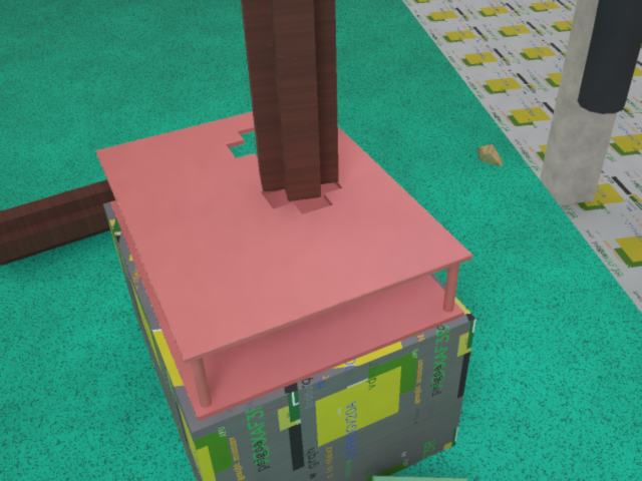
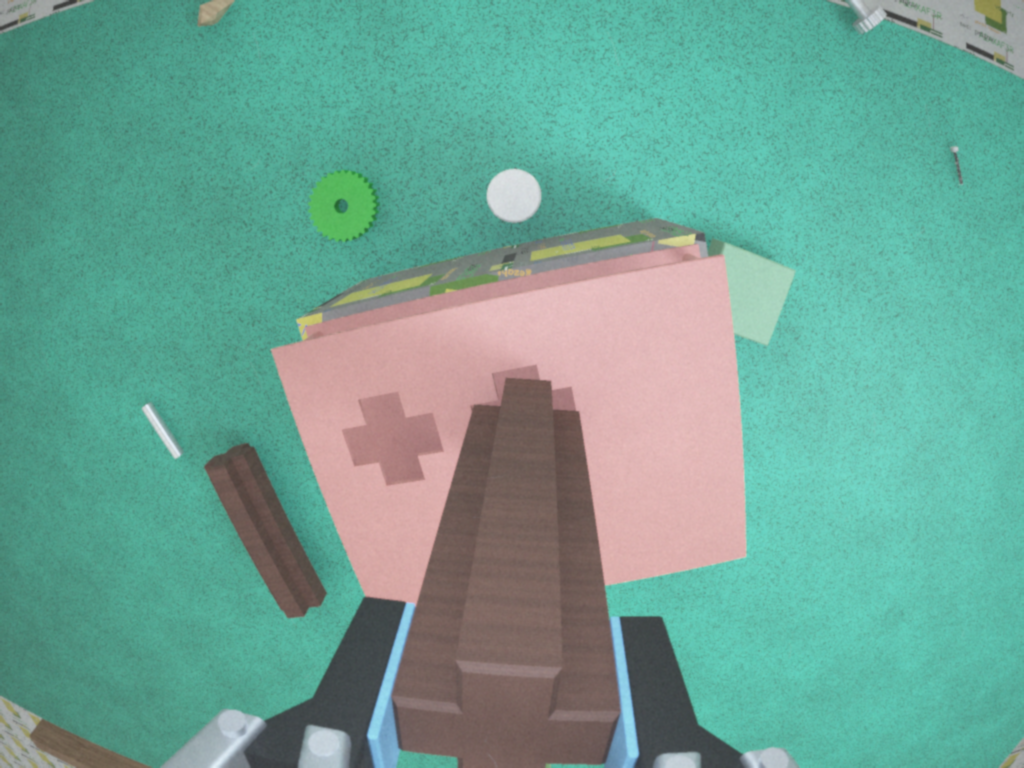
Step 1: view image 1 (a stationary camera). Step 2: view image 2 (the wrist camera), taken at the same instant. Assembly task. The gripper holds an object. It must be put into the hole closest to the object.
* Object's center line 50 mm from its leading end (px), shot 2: (520, 496)

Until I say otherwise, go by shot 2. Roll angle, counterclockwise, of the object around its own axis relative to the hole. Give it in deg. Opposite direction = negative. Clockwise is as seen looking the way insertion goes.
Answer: -15

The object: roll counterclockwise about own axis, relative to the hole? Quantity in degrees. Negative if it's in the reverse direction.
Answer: -15
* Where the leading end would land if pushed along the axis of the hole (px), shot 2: (525, 419)

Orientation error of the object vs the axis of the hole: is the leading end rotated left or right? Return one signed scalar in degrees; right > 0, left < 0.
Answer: 0
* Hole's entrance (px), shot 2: (525, 416)
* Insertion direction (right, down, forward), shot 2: [0.05, -0.34, 0.94]
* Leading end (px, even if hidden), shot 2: (525, 426)
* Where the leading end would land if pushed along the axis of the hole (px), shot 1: (299, 190)
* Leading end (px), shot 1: (298, 179)

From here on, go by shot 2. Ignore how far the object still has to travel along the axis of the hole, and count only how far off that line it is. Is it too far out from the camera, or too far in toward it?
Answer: Too far out from the camera, 1.2 mm.
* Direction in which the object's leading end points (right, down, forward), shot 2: [0.05, -0.34, 0.94]
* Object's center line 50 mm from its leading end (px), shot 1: (292, 88)
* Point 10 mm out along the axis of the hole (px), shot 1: (300, 173)
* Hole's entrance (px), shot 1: (301, 189)
